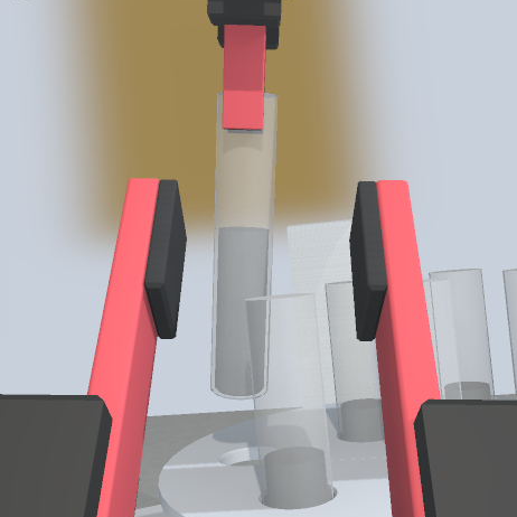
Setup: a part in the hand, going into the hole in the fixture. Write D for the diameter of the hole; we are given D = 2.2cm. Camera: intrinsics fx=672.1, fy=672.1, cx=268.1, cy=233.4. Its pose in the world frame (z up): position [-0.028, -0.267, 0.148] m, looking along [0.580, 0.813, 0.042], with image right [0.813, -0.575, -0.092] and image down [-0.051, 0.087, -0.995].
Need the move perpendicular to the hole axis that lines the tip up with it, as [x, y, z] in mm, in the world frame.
[0.9, -2.4, 0.0]
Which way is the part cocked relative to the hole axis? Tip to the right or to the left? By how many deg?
left, 6.6°
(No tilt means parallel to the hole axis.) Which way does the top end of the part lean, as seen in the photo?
Right
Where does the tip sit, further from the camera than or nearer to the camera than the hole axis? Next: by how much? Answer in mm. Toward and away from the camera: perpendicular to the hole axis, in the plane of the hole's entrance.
further, 1.5 mm
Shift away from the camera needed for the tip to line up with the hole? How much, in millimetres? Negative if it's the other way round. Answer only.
-1.5
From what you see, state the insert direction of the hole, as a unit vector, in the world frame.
[0.00, 0.00, -1.00]
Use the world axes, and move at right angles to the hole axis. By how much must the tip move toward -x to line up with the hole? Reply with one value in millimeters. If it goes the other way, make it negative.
-0.9
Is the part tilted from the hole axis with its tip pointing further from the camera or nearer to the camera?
further
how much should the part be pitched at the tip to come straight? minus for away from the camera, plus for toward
+8.6°
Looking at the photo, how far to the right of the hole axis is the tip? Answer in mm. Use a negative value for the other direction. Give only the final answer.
-2.0
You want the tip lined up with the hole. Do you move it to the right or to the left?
right
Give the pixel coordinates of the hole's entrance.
(250, 455)
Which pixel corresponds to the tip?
(239, 390)
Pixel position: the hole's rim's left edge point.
(220, 459)
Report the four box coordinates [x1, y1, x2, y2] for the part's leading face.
[213, 382, 264, 399]
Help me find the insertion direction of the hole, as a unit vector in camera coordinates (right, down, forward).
[0.09, 0.99, -0.04]
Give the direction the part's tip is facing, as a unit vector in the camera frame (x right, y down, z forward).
[-0.03, 0.99, 0.10]
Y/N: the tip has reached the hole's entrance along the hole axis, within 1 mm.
no
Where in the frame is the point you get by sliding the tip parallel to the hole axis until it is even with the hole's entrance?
(244, 455)
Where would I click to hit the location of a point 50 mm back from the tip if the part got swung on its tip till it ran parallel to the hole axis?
(227, 256)
